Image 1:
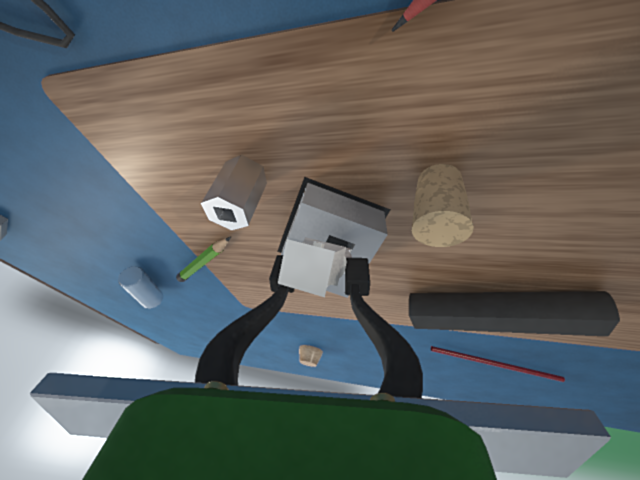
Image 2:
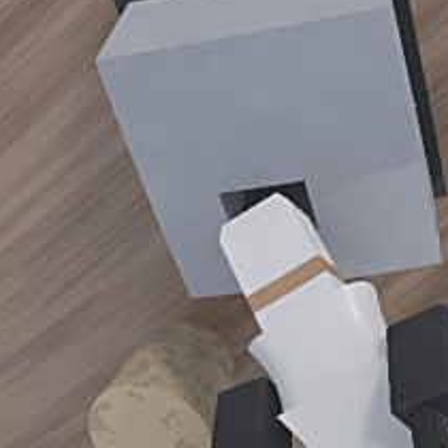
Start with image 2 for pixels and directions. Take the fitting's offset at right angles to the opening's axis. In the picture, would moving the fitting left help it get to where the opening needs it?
No
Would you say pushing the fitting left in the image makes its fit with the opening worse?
Yes
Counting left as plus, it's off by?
1.6 mm
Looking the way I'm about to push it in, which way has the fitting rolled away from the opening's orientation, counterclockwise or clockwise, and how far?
Counterclockwise, 14°.
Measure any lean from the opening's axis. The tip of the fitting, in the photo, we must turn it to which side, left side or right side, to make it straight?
right
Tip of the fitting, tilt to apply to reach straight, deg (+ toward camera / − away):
-18°
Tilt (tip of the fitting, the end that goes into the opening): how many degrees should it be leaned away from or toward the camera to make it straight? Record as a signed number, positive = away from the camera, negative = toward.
18°
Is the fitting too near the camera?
Yes
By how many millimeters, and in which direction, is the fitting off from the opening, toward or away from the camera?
1.3 mm toward the camera
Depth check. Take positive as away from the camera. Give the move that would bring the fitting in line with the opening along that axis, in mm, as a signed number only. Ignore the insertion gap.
+1.3
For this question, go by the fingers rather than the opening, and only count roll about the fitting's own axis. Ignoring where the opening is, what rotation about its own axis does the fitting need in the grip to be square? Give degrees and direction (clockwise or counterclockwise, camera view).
11° counterclockwise
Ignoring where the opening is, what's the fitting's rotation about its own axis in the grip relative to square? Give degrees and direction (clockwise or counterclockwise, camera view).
11° clockwise
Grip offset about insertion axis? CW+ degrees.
+11°
